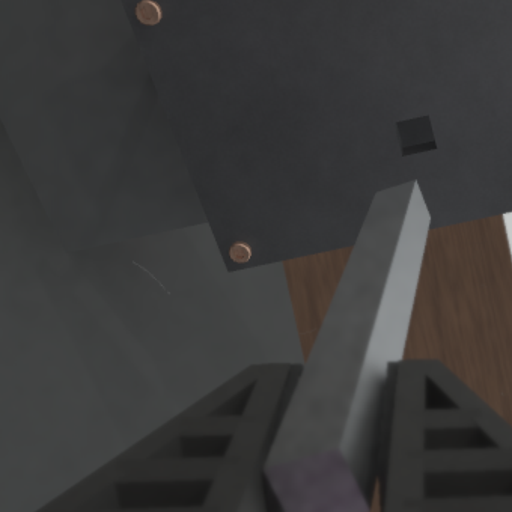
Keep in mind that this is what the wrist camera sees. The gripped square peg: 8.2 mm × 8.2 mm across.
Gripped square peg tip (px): (403, 205)
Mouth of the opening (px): (415, 135)
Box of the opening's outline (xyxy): [393, 115, 437, 156]
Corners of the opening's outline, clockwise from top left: (393, 122), (428, 115), (437, 148), (402, 156)
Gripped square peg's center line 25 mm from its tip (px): (388, 255)
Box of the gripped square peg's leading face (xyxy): [376, 179, 430, 230]
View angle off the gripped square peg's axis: 21°
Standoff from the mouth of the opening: 59 mm
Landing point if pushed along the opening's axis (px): (410, 113)
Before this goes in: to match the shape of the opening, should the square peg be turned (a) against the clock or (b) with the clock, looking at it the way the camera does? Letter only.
b
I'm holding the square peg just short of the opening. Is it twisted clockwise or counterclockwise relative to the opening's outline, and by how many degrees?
Counterclockwise, 7 degrees.
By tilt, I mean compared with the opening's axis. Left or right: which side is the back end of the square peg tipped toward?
Left
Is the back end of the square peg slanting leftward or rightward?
It slants leftward.
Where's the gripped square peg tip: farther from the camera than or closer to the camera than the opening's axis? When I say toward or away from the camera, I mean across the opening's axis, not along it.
Closer
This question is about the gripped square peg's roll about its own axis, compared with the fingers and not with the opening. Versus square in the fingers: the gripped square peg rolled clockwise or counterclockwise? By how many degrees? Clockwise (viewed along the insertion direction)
19° counterclockwise
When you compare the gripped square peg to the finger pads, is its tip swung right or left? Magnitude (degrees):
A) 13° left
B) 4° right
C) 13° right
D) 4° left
B
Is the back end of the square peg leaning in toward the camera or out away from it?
toward
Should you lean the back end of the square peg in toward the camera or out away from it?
away
